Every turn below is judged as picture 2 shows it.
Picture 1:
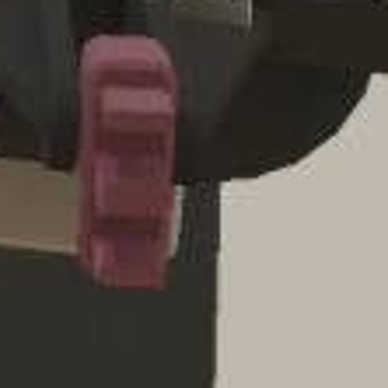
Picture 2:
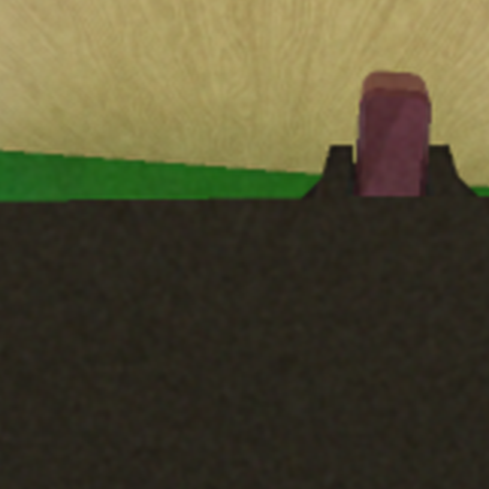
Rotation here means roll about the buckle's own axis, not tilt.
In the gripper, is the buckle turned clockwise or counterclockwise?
clockwise

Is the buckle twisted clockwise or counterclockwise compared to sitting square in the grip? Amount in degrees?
clockwise, 4.4°

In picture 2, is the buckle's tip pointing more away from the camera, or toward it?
away
